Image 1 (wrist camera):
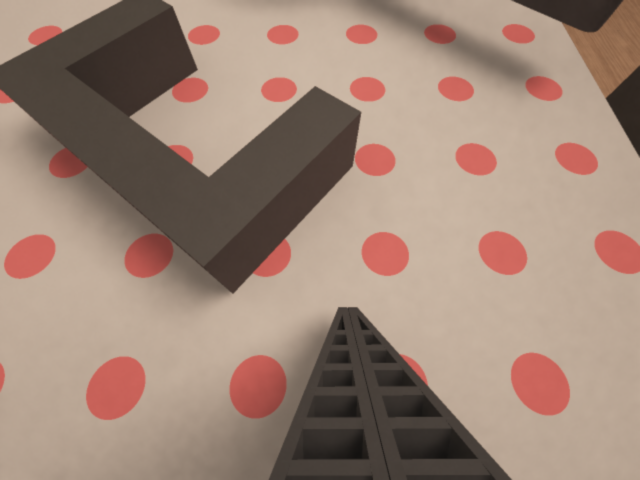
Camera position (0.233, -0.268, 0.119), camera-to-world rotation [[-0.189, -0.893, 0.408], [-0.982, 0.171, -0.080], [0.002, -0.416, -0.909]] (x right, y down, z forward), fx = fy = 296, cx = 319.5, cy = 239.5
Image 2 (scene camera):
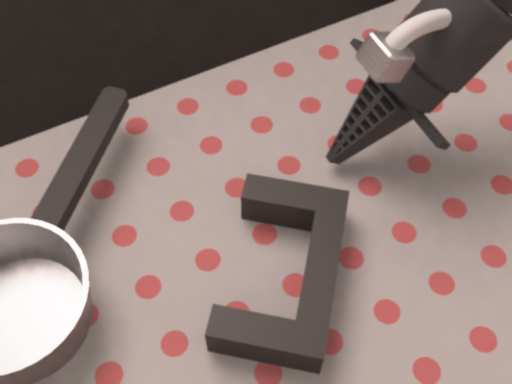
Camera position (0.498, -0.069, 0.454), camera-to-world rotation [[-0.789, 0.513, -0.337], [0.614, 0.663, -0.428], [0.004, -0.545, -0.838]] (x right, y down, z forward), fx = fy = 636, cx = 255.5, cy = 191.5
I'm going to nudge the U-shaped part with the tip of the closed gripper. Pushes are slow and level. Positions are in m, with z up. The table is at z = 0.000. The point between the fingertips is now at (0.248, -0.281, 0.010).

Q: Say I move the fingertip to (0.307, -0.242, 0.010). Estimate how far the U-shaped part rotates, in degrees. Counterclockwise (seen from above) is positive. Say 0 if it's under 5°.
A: 0

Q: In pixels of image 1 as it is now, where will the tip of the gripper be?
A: (226, 203)

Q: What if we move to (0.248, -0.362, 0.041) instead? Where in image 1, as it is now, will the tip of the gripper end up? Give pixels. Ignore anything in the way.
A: (632, 253)

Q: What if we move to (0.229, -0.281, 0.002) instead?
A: (357, 382)
